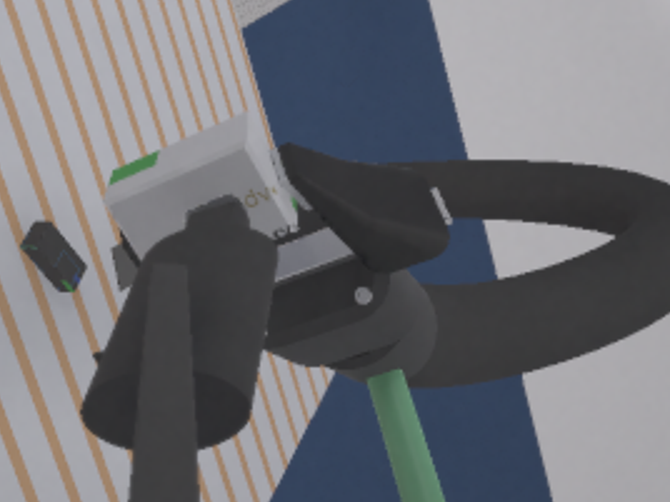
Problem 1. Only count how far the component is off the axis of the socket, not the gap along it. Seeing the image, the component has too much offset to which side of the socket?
The right
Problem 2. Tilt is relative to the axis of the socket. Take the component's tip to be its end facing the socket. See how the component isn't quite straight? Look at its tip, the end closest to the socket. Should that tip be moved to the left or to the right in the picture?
Left
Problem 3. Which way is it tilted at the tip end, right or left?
right
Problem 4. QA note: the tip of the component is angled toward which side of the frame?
Right
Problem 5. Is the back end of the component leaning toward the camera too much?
No
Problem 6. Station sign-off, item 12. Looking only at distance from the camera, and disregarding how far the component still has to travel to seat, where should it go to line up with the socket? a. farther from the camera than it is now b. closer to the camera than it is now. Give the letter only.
a
